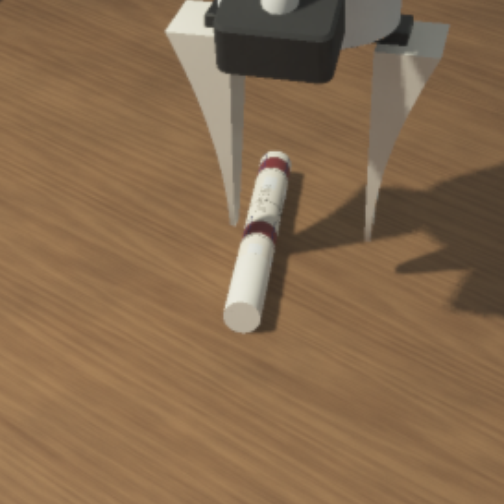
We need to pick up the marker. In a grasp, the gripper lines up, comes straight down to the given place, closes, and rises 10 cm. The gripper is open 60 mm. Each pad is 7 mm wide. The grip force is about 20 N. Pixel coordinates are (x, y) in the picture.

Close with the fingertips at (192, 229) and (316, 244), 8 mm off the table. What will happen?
It's held firmly, and lifts cleanly.
